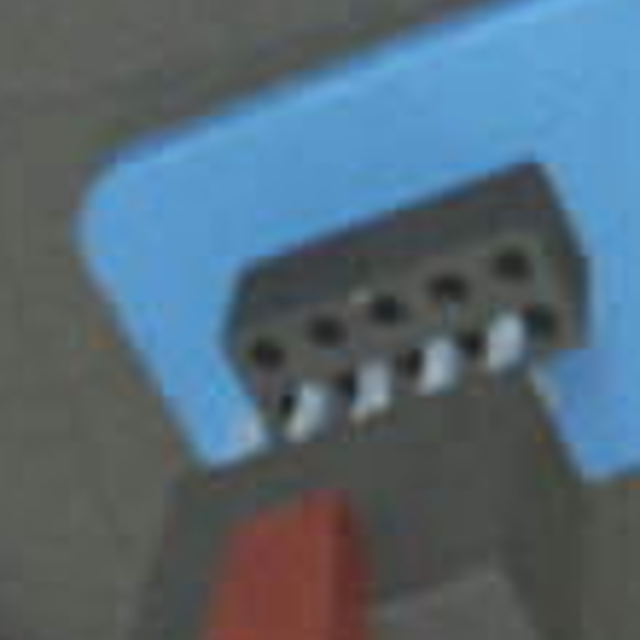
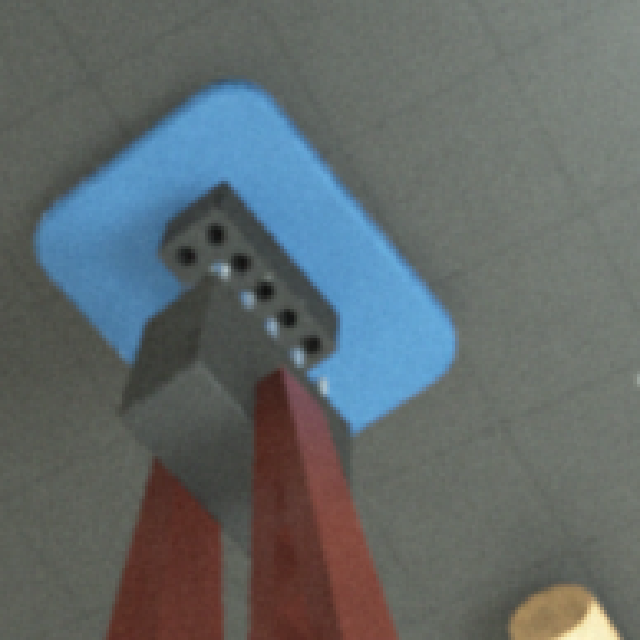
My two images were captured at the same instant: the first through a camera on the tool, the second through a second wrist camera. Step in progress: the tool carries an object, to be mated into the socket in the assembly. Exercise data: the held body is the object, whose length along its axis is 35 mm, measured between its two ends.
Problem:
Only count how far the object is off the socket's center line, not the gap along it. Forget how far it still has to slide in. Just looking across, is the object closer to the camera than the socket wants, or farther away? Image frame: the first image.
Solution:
closer
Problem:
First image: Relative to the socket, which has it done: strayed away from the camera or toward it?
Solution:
toward
